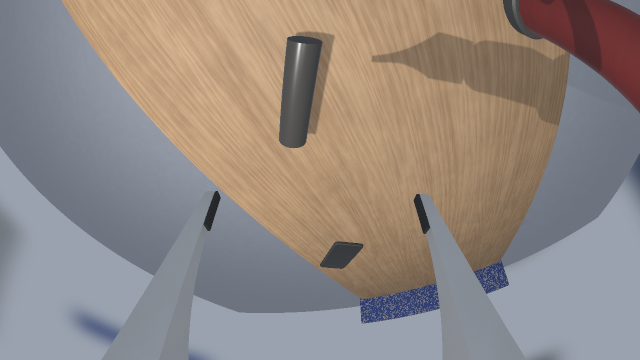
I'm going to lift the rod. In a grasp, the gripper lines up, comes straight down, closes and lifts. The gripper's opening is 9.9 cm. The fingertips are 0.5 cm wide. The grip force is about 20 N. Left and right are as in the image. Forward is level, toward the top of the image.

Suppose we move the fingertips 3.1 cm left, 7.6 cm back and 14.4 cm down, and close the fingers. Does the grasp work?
No.
